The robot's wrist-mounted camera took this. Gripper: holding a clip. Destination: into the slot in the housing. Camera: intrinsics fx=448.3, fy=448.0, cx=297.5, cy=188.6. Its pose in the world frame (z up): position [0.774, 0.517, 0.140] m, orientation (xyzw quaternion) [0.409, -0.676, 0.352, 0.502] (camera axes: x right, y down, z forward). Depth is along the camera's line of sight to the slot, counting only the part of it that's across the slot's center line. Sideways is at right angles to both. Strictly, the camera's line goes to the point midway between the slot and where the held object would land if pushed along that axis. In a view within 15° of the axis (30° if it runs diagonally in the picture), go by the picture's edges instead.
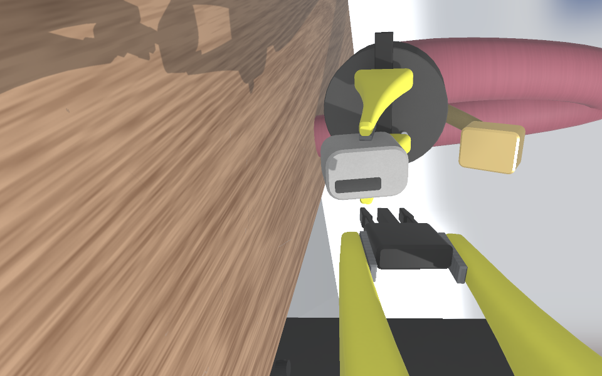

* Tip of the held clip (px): (381, 213)
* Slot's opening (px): (358, 185)
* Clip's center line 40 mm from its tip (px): (410, 252)
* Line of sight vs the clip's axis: 22°
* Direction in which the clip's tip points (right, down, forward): [-0.05, -0.25, 0.97]
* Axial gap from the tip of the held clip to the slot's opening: 25.7 mm
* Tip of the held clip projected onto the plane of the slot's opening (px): (369, 188)
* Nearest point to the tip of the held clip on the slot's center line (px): (369, 209)

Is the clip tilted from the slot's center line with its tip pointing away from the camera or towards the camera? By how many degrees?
Away, 7°

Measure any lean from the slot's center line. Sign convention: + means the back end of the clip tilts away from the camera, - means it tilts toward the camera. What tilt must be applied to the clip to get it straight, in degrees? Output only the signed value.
+7

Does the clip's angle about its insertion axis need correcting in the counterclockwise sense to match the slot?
Yes.

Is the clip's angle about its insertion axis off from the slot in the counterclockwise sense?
No.

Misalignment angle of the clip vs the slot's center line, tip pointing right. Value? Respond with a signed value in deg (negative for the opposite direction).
-4

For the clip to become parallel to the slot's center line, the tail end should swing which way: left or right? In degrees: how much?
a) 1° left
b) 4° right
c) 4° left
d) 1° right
c

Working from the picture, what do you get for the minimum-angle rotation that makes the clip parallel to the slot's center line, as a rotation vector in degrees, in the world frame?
[-1, -2, 8]

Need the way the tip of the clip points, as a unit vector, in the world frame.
[-0.14, -0.95, -0.27]

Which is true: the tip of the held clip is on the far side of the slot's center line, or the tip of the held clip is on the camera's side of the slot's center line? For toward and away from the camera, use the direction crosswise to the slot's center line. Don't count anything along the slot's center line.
Far side

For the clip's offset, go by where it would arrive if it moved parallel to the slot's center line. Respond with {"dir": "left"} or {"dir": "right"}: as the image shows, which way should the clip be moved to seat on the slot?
{"dir": "left"}

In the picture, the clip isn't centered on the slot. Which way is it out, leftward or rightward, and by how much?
Rightward, 3.8 mm

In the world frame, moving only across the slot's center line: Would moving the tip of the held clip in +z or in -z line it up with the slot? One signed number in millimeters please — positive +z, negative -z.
-4.7

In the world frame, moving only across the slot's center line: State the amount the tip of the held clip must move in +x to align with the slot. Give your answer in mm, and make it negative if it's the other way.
2.7
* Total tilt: 8°
